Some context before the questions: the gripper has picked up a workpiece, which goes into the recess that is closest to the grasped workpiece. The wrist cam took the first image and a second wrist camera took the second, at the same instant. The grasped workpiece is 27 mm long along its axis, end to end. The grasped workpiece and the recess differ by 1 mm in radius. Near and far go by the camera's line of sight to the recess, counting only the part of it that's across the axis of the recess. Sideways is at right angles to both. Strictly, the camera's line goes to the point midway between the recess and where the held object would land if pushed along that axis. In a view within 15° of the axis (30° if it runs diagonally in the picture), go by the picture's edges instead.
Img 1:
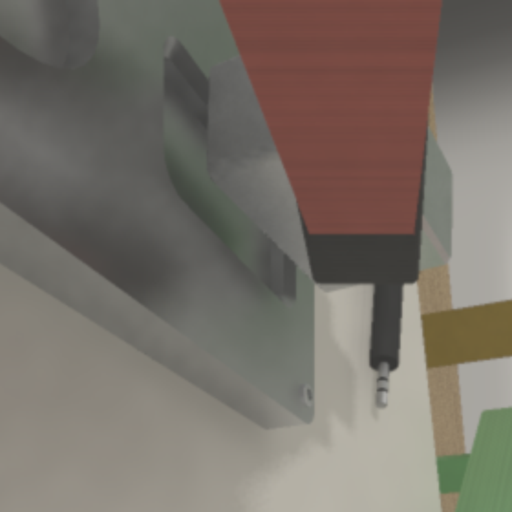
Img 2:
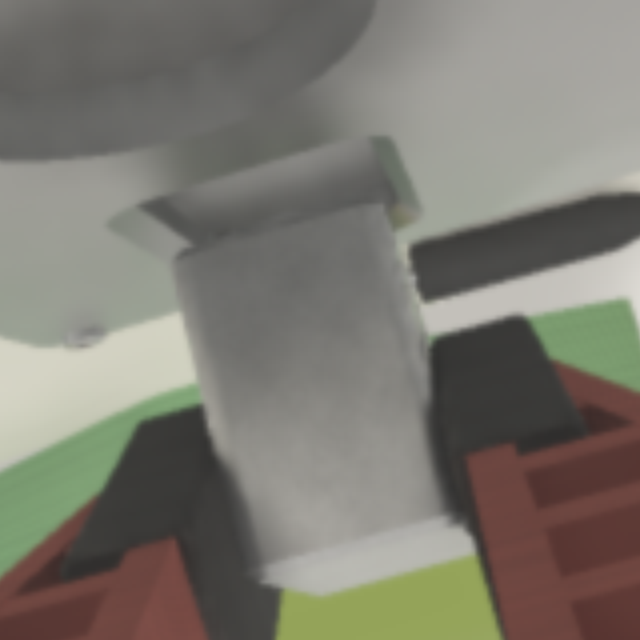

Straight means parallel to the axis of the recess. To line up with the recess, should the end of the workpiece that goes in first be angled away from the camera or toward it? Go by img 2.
toward
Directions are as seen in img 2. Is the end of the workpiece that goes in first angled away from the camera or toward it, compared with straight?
away
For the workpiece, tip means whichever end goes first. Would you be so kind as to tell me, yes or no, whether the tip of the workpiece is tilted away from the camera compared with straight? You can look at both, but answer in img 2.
Yes
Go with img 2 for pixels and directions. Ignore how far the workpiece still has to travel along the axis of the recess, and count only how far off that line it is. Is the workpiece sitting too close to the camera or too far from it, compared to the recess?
Too far
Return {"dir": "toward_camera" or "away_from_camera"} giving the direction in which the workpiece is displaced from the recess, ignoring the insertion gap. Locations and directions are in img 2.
{"dir": "away_from_camera"}
